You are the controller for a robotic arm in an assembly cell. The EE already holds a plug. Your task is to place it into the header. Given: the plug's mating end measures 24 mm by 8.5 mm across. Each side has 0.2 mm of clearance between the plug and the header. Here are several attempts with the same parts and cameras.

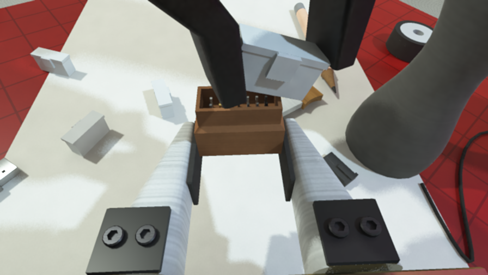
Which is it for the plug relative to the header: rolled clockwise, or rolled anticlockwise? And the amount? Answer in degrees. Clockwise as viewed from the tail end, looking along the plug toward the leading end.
5° anticlockwise

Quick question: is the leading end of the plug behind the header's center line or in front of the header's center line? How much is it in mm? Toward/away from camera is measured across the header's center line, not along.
1.0 mm behind

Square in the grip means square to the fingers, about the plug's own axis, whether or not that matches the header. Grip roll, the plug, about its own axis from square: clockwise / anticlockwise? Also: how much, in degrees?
17° clockwise

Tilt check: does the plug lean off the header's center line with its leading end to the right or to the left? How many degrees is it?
20° left
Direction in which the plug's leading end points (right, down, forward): [-0.33, 0.60, 0.73]

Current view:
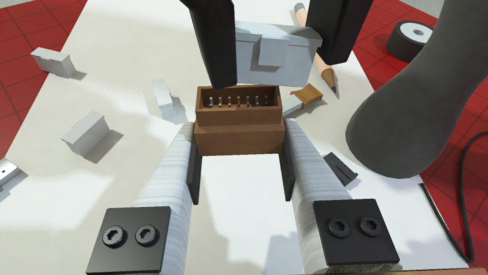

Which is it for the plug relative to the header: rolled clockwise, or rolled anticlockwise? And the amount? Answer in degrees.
0°

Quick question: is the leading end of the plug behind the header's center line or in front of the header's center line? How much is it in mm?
2.7 mm behind

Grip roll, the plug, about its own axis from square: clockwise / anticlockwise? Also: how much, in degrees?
14° clockwise

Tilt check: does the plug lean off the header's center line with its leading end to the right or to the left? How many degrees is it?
6° left
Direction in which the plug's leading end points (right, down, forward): [-0.10, 0.75, 0.65]

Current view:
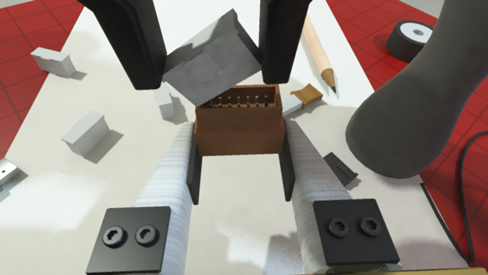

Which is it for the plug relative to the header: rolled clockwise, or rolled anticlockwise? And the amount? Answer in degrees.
1° anticlockwise

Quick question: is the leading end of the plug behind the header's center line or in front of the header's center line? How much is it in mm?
0.4 mm behind

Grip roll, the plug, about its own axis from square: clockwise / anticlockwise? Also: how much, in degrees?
0°

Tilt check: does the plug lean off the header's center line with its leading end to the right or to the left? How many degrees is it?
34° right
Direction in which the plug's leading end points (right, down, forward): [0.56, 0.49, 0.66]

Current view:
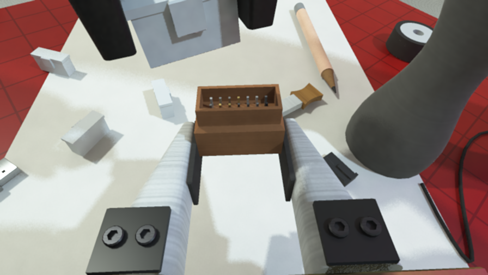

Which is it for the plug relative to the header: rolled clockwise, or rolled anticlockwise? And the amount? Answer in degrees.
21° anticlockwise

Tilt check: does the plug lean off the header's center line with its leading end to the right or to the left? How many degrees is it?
3° right
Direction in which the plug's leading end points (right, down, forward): [0.07, 0.61, 0.79]

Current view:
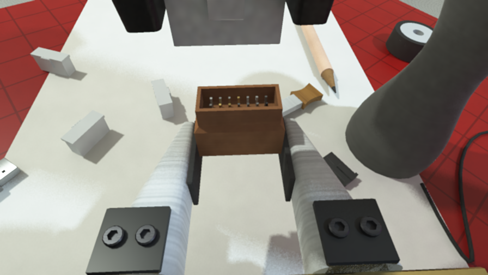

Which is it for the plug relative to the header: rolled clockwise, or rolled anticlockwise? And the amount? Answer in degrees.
1° anticlockwise

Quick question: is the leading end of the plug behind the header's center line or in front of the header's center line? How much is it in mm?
4.6 mm in front

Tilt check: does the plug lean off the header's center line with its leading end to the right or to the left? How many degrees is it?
1° left
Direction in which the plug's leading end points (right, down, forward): [-0.01, 0.62, 0.78]

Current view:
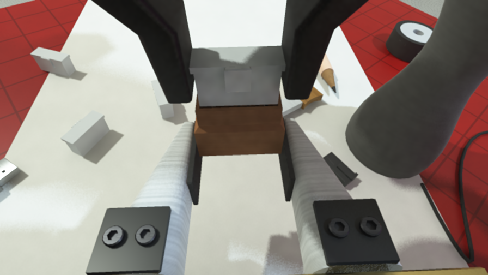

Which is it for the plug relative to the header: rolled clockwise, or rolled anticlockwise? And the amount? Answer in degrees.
0°

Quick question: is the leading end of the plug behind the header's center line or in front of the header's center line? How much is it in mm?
0.0 mm

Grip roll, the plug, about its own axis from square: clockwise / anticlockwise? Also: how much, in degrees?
0°

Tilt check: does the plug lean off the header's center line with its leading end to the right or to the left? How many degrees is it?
0°
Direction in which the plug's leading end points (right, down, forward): [0.01, 0.61, 0.79]

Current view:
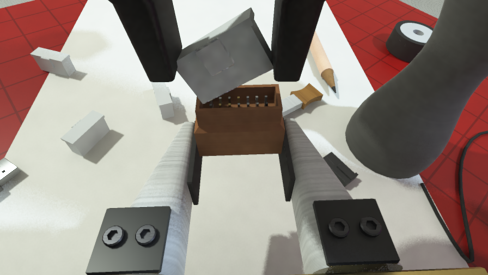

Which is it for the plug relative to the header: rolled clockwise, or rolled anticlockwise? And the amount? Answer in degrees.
2° clockwise

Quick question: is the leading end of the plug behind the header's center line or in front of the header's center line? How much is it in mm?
0.1 mm in front

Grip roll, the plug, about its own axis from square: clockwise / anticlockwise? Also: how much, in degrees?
4° clockwise

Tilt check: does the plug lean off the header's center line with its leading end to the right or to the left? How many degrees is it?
30° right
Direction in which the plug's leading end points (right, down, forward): [0.51, 0.68, 0.53]

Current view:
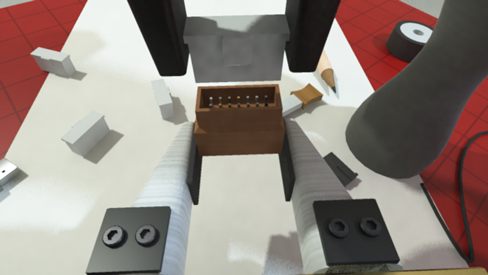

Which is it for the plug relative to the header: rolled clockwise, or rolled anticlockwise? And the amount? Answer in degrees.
0°

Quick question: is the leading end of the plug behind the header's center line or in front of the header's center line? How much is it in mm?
0.2 mm behind

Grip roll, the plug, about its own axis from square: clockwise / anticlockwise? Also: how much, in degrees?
0°

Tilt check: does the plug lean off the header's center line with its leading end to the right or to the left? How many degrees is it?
0°
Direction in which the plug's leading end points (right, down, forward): [0.01, 0.61, 0.79]
